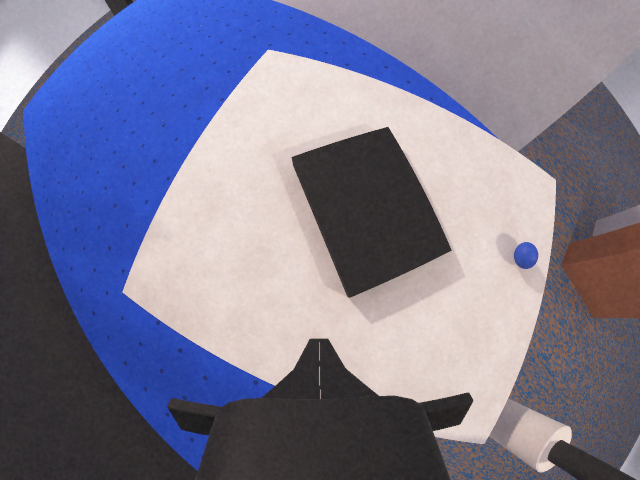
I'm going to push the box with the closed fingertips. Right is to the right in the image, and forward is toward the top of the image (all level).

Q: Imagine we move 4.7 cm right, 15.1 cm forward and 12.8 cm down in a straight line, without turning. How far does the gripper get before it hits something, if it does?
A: About 17.2 cm
